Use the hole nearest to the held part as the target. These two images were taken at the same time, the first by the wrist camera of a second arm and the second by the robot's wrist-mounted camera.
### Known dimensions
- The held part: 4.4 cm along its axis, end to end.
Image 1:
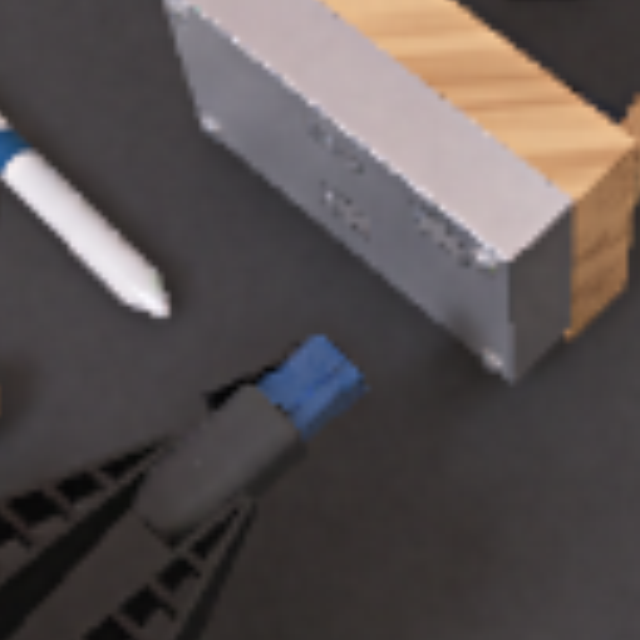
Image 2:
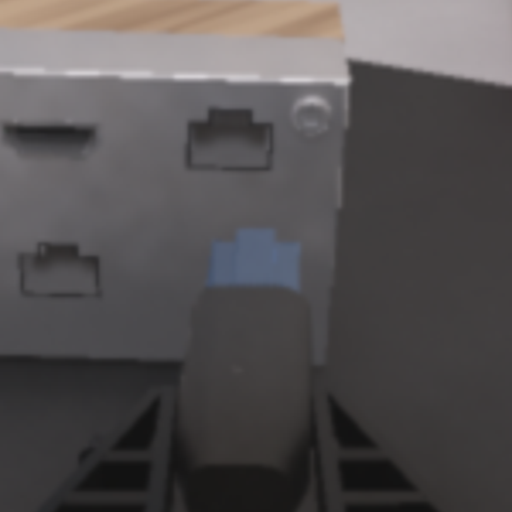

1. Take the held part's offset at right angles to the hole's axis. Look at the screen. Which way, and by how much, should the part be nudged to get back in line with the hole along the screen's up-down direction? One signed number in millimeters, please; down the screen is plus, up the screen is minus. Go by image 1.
-5.0 mm
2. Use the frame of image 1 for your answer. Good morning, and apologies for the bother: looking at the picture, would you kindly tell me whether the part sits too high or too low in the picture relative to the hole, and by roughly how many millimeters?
Too low, by 5.0 mm
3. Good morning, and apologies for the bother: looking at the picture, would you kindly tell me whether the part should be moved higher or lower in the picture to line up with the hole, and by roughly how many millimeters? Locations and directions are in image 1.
Higher, by 5.0 mm
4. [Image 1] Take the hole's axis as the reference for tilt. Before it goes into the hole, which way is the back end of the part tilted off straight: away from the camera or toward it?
The back end is tilted 3° away from the camera.
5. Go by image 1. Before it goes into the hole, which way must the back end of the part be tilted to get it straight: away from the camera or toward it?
The back end must be tilted 3° toward the camera.
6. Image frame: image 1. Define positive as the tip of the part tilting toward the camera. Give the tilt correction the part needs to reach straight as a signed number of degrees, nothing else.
-3
